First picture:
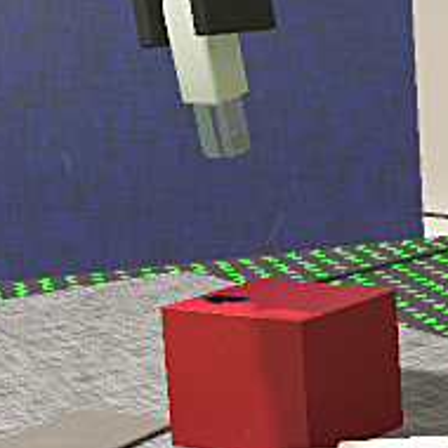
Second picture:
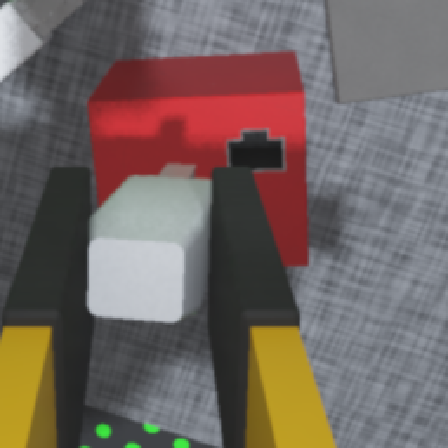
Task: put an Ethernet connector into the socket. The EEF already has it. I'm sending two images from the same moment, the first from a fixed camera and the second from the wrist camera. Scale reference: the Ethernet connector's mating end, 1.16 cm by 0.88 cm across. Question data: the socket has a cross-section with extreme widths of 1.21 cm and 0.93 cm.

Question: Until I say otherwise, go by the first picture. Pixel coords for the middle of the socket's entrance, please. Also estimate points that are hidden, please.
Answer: [225, 299]
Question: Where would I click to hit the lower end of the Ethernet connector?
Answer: [227, 151]
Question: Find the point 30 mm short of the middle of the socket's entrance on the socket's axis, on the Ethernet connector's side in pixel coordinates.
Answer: [217, 192]
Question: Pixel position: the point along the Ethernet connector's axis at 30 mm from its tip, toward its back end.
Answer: [204, 41]
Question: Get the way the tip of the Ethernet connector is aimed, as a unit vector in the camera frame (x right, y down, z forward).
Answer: [0.16, 0.93, 0.34]
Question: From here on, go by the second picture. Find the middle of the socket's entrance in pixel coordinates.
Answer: [255, 155]
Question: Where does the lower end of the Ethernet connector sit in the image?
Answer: [180, 195]
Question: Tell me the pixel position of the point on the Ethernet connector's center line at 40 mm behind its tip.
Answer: [144, 262]
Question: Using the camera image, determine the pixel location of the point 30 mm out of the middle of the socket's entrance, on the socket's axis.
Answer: [256, 210]
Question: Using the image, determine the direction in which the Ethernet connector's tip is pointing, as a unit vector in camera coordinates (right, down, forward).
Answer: [0.15, -0.10, 0.98]
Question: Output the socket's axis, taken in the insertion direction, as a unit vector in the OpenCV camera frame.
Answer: [0.13, -0.30, 0.94]
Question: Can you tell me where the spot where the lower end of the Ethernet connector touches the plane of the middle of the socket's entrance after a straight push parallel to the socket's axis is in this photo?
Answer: [197, 119]
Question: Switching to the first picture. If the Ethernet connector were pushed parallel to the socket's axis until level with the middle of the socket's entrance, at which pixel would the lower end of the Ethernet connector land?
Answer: [239, 309]
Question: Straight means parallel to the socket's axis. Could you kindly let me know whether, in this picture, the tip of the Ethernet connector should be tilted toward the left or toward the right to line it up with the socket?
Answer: The tip should be tilted toward the left.
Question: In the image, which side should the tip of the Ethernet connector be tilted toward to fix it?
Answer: Left
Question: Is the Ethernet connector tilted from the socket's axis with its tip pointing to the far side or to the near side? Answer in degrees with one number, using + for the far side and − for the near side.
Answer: 9.2
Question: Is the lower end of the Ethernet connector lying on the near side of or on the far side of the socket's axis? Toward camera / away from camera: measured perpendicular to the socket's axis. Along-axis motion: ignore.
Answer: Near side
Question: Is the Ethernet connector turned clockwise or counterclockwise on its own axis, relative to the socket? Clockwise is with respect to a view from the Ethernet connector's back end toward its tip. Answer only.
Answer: Clockwise
